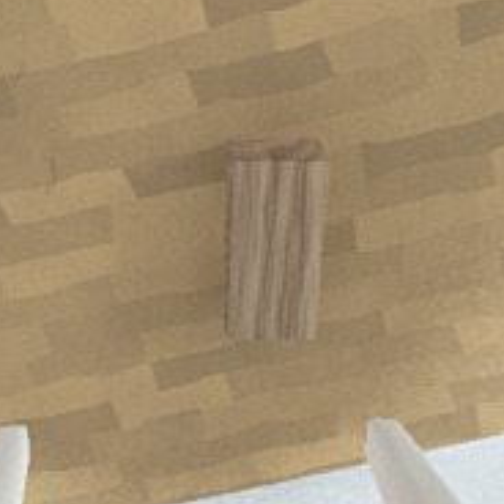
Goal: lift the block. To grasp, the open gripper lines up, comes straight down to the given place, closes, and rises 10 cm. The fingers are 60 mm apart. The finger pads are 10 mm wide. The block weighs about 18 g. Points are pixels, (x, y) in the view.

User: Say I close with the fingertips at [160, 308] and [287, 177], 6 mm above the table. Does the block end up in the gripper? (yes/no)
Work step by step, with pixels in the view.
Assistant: Way in: a finger hits the block at [292, 179].
Answer: no
